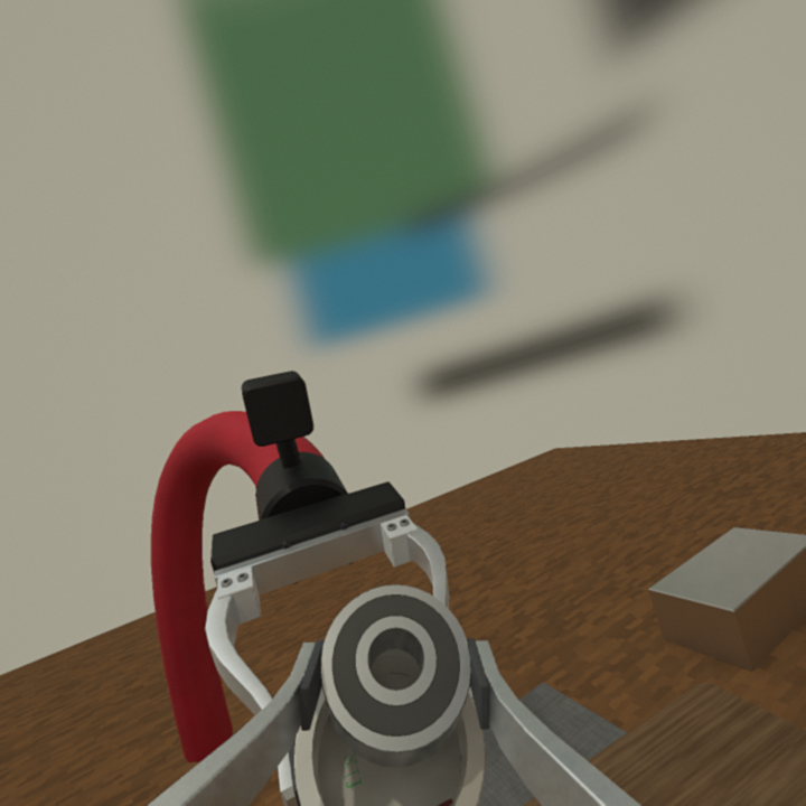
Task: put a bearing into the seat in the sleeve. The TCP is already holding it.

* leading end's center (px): (395, 677)
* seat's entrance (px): (389, 739)
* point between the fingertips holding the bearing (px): (395, 656)
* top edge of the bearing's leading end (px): (395, 607)
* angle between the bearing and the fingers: 50°
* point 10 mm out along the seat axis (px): (390, 730)
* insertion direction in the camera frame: [-0.01, 0.77, 0.64]
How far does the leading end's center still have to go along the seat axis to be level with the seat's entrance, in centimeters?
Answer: Unclear when looking along the axis: roughly 0.00 to 1.20 cm. A side view would settle it.
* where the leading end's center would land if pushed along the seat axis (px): (395, 677)
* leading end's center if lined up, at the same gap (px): (389, 739)
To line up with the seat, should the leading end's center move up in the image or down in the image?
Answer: down
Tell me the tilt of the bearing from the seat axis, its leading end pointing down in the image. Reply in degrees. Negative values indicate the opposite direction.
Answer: 0
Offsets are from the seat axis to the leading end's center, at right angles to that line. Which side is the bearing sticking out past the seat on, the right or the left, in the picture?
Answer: right
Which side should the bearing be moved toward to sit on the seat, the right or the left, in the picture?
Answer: left
